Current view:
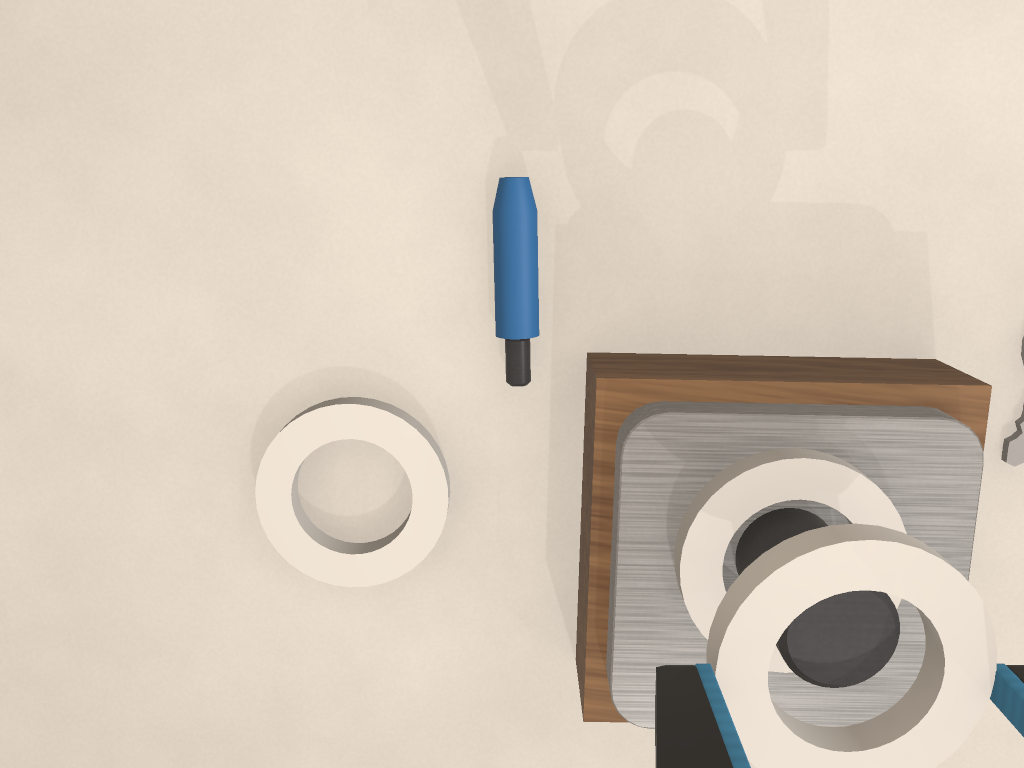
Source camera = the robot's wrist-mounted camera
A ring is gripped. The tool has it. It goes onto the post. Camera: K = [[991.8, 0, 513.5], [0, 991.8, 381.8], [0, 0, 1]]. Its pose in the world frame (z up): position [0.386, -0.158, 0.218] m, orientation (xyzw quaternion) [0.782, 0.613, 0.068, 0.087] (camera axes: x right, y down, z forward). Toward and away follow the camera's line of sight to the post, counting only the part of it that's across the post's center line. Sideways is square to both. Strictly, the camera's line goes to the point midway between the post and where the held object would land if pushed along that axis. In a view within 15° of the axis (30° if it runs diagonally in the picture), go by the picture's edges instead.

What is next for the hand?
It's lined up and straight, so guide it straight on.
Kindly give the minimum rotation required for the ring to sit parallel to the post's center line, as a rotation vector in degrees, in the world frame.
[1, -1, 0]
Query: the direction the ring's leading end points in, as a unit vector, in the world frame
[-0.02, -0.02, -1.00]
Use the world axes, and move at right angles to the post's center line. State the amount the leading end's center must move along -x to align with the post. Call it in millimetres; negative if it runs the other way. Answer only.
+0.9
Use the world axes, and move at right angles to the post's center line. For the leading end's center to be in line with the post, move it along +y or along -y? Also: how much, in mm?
1.1 mm +y
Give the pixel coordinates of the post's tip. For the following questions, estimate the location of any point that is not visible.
(841, 636)
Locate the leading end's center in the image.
(840, 650)
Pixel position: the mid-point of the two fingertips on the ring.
(848, 678)
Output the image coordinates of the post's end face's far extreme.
(868, 676)
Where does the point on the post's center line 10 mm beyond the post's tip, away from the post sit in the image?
(862, 667)
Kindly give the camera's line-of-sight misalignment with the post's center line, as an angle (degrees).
32
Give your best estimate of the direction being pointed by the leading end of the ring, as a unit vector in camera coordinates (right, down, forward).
[-0.03, -0.23, 0.97]
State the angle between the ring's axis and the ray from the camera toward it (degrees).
34
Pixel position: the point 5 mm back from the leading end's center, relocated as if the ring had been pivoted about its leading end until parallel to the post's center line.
(851, 666)
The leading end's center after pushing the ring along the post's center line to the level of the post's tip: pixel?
(835, 642)
